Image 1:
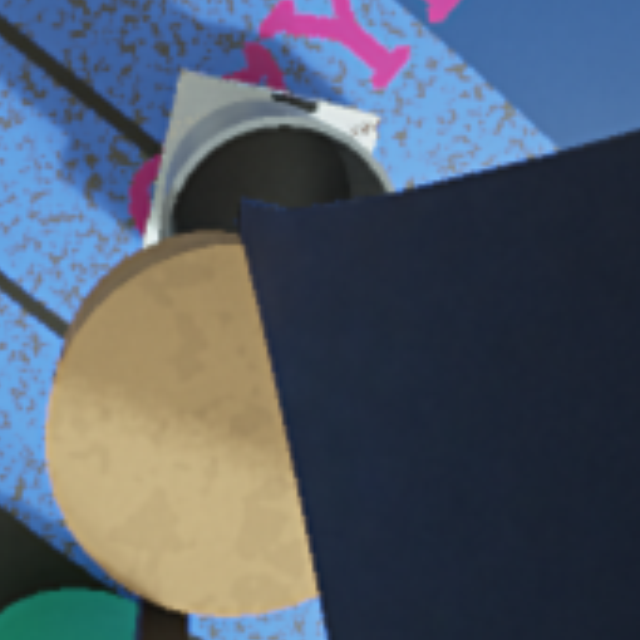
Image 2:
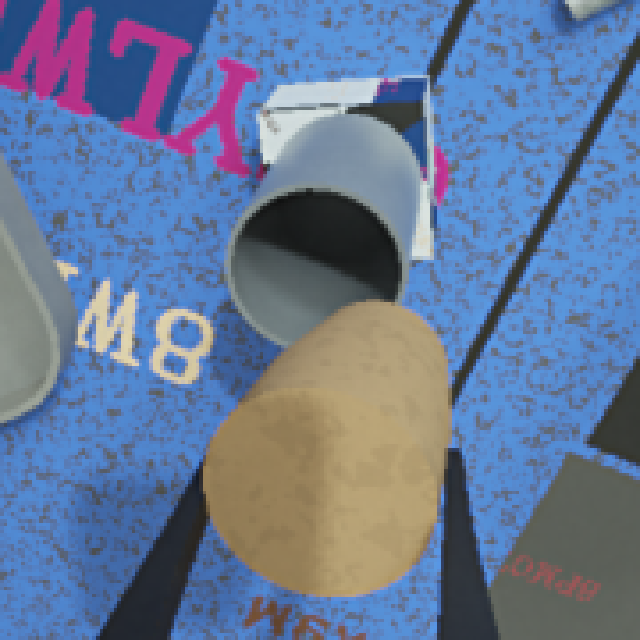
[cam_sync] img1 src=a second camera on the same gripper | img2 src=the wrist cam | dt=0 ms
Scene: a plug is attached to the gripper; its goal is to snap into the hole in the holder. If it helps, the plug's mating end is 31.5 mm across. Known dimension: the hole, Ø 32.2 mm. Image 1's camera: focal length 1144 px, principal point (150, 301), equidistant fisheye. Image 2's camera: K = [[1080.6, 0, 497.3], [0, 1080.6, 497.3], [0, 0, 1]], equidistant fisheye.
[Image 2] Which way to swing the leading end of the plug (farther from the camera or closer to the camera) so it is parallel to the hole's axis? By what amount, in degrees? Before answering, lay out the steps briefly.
If it were straight, the plug would be seen about 28° from end-on
It's seen about 25° from end-on
Its back end leans 28 - 25 = 3° closer to the camera, so its leading end points farther from the camera
Final answer: 3° closer
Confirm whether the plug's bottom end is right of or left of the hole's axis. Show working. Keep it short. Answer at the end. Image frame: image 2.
Leading end at (378, 367), hole at (315, 270)
Gap along the axis ≈ 18.7 mm
Pushed straight in, it lands at (386, 322)
Its miss has a component of 81.6 px right
Scale that way ≈ 5.32 px/mm
Offset = 81.6 / 5.32 = 15.3 mm
Final answer: Right
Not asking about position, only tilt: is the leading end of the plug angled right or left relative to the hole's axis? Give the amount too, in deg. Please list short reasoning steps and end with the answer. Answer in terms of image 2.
Leading end at (378, 367)
30 mm back along its center line: (341, 445)
If it were straight, that would be at (361, 460)
The difference has a component of 23.3 px left
At about 6.64 px/mm, that's 23.3 / 6.64 = 3.5 mm
Its back end leans asin(3.5 / 30) = 7° that way, so its leading end points right
Final answer: 7° right
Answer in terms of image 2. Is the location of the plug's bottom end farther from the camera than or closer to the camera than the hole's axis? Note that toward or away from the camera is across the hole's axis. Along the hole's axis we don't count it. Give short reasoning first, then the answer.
Leading end at (378, 367), hole at (315, 270)
Gap along the axis ≈ 18.7 mm
Pushed straight in, it lands at (386, 322)
Its miss has a component of 32.2 px farther from the camera
Scale that way ≈ 4.84 px/mm
Offset = 32.2 / 4.84 = 6.7 mm
Final answer: Farther
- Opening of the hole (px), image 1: (283, 240)
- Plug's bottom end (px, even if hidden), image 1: (185, 342)
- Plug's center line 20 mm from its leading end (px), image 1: (204, 375)
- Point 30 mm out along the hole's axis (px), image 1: (305, 284)
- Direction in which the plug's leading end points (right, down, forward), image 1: [-0.07, -0.14, 0.99]
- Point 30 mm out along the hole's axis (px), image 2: (290, 342)
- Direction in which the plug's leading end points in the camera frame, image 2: [0.08, -0.49, 0.87]
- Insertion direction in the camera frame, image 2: [-0.01, -0.57, 0.82]
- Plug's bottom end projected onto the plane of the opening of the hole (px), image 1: (185, 308)
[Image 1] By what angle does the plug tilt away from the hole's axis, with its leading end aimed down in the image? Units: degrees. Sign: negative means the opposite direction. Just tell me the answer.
4
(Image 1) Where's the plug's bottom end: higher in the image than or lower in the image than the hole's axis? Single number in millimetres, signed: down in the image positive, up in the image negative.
9.8
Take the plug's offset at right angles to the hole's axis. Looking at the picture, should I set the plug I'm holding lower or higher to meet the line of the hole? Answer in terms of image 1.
higher
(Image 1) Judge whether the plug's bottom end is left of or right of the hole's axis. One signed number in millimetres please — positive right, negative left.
-13.6
